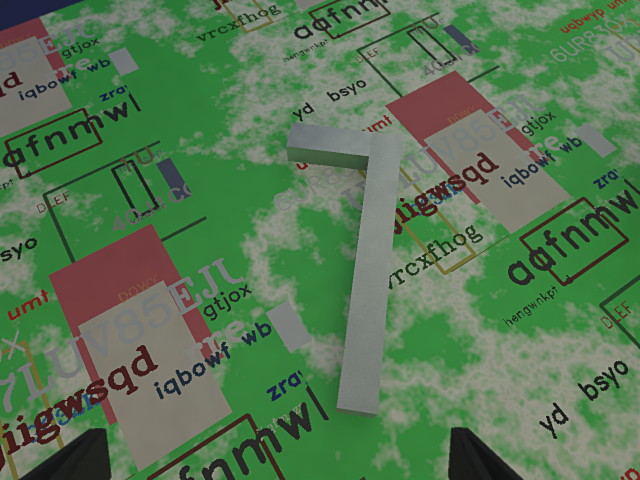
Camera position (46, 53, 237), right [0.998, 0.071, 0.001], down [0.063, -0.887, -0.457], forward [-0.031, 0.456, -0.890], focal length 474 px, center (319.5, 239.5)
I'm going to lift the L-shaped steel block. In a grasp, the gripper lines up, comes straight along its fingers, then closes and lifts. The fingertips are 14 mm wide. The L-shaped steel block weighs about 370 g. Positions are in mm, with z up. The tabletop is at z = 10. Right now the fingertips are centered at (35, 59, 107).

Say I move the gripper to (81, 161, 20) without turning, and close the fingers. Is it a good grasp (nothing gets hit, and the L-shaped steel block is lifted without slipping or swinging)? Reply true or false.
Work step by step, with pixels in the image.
Open fingertips: (319, 252) and (486, 252)
Their height above the table: 10 mm
Way in: clear.
The fingers overlap it by 11 mm from their tips.
Width at the pads: 17 mm
Once gripped, the pads press on it head-on.
Weight: about 370 g
Center of mass: (361, 229)
The pads can hold that.
Answer: true

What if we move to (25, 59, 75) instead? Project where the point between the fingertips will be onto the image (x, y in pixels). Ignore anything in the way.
(254, 455)

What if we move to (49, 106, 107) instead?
(341, 281)

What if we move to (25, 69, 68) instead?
(261, 423)

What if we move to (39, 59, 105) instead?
(292, 453)
